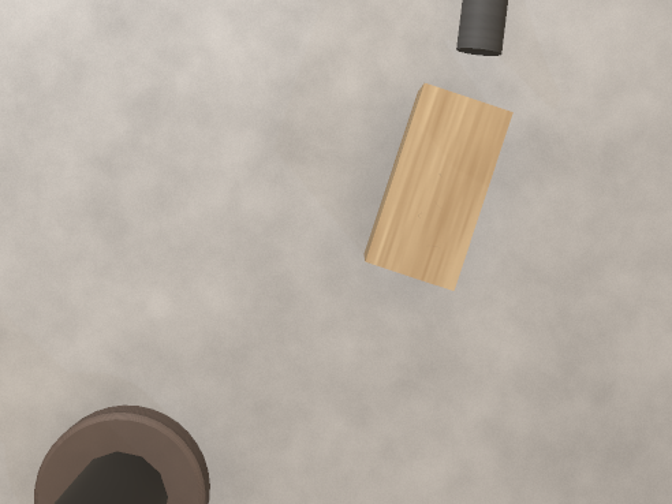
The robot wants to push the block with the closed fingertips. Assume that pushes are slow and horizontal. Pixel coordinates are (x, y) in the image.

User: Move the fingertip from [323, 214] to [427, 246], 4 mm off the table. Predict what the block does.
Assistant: It slides, and turns counterclockwise by about 40° (seen from above).
